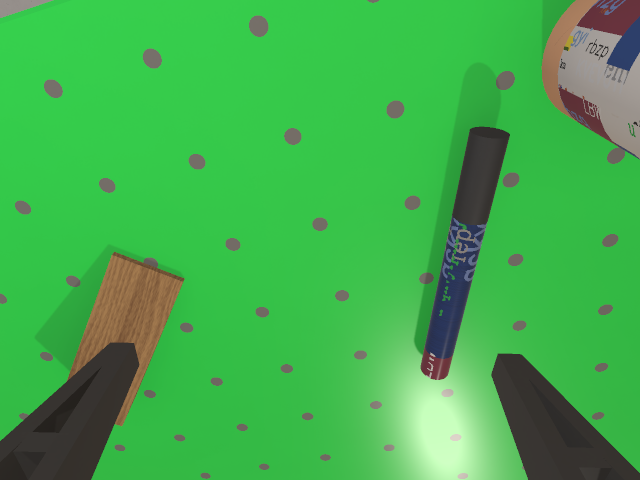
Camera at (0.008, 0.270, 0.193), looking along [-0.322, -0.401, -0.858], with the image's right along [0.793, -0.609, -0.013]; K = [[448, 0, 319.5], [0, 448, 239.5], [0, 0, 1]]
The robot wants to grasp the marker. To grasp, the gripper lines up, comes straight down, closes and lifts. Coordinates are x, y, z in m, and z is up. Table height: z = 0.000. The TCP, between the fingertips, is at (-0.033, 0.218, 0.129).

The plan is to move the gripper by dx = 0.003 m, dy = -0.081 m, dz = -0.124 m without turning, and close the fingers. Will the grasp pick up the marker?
Yes
